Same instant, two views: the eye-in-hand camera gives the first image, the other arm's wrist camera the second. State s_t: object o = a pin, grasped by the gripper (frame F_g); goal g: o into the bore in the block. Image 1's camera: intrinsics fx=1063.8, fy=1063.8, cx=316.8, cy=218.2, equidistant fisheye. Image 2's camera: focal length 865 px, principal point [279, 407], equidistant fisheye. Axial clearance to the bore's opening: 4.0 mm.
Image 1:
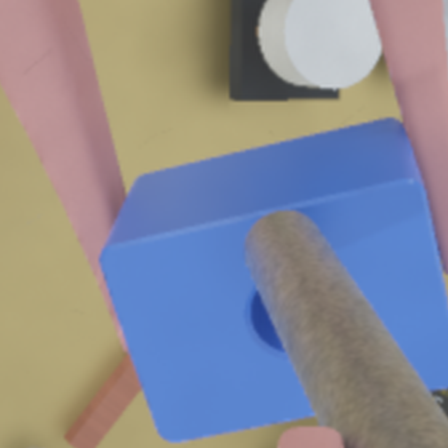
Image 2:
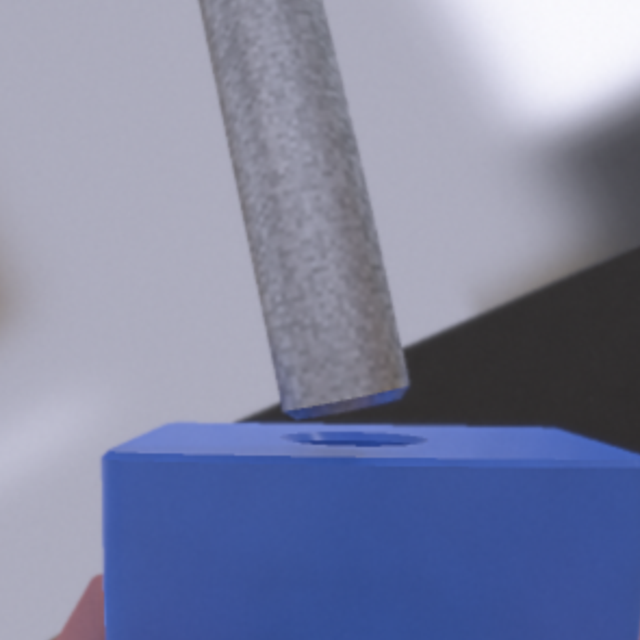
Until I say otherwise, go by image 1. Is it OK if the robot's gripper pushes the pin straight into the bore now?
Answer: Not yet. Tilt the pin's back end 12 deg left, pivoting on its tip. Shift the pin 0.0025 m right and 0.0131 m farther from the camera. Then slide it straight in.

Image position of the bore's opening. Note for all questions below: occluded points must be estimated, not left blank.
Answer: [296, 315]

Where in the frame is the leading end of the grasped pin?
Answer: [281, 245]

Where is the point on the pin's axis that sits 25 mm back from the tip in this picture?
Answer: [321, 315]

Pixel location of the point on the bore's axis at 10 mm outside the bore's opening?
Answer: [295, 345]

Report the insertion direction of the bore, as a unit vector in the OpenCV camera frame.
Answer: [-0.01, -0.35, 0.93]

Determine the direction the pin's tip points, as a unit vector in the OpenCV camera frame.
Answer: [-0.22, -0.32, 0.92]

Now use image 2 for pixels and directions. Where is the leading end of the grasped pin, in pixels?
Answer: [348, 408]

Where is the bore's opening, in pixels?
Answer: [354, 438]

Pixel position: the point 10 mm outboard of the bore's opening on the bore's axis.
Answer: [355, 343]

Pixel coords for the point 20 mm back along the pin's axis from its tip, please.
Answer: [303, 193]

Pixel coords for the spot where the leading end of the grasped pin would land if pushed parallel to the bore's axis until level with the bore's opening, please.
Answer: [347, 452]

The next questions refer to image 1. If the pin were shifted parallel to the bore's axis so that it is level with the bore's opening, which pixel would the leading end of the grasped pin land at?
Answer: [282, 235]
